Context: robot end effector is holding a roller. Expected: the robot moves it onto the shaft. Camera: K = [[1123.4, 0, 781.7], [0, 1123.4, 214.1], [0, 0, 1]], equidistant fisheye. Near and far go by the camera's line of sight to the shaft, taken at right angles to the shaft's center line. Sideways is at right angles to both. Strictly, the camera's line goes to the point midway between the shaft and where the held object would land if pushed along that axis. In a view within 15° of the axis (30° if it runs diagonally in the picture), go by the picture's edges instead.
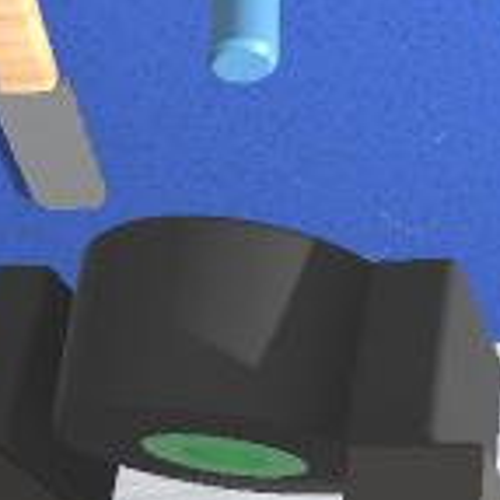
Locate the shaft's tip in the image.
(241, 66)

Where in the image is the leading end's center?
(246, 286)

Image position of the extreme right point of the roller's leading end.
(410, 309)

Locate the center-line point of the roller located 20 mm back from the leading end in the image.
(225, 447)

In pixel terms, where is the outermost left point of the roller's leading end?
(85, 261)

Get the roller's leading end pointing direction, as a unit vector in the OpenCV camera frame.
[-0.04, -0.90, 0.43]

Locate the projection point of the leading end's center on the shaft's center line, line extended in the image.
(241, 281)

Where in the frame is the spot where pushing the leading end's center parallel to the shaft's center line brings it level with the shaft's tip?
(245, 73)

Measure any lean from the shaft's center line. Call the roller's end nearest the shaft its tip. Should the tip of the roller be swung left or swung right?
It should be swung left.

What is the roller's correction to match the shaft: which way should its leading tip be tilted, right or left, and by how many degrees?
Left, 10 degrees

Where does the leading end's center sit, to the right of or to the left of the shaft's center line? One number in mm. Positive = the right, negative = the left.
1

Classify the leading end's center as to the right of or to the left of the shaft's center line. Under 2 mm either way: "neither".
neither

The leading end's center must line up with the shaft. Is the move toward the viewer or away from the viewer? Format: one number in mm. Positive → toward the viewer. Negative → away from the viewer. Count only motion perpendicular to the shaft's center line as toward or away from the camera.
2

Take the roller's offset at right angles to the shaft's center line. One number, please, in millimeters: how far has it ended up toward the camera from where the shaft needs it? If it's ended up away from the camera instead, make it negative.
-2 mm
